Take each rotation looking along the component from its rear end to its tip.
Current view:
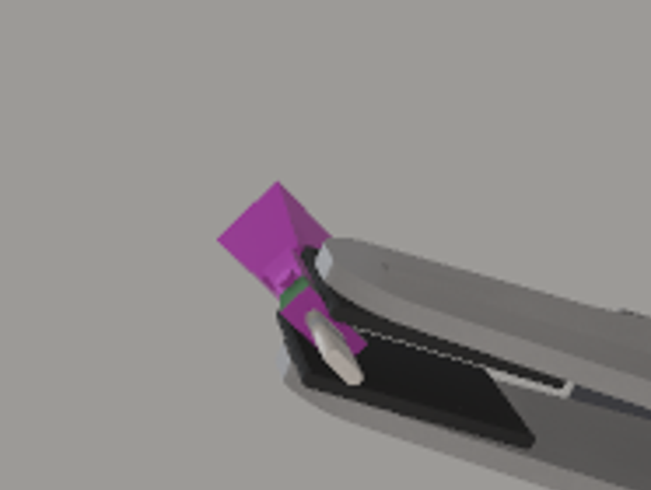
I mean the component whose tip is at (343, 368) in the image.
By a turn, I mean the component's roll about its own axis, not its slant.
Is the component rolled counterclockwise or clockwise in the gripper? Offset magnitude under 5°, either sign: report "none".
Counterclockwise
